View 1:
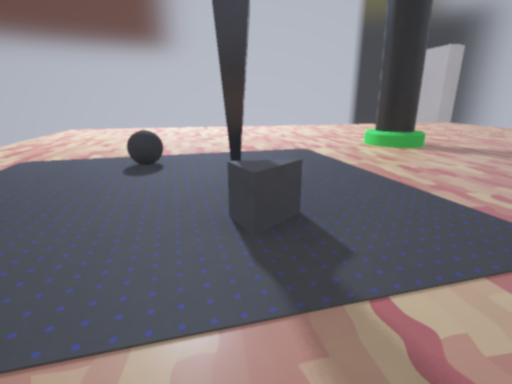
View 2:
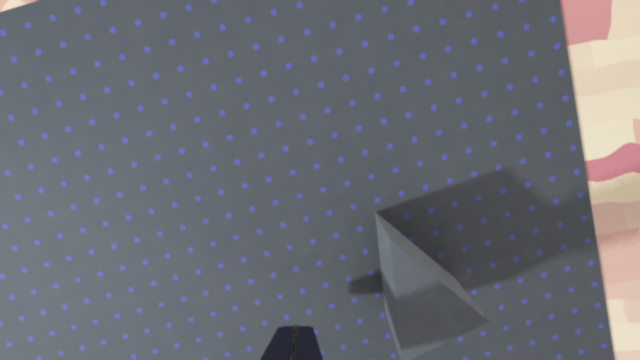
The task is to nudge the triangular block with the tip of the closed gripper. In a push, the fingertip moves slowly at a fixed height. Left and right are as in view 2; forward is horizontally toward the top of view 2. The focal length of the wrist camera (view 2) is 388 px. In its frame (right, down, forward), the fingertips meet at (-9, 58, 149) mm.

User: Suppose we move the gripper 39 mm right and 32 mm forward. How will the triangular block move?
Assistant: It slides, and turns clockwise by about 35° (seen from above).
